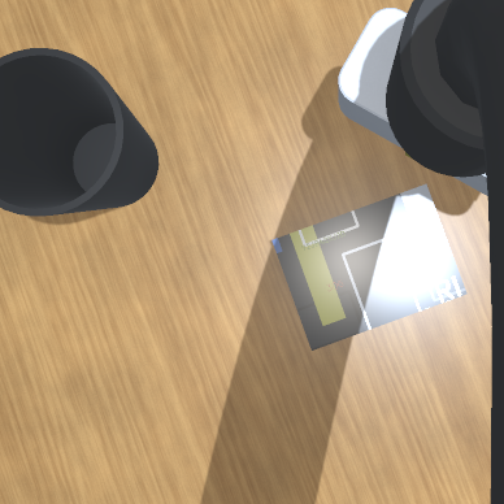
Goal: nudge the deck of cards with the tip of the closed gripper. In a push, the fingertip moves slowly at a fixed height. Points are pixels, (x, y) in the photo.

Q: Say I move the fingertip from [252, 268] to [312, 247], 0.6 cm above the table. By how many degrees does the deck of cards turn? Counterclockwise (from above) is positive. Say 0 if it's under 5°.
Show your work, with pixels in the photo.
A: In the photo, it goes mostly right.
The center of mass is at [368, 266].
The push's line passes above the center of mass.
Pushing right, above the center of mass, turns it clockwise.
Answer: -13
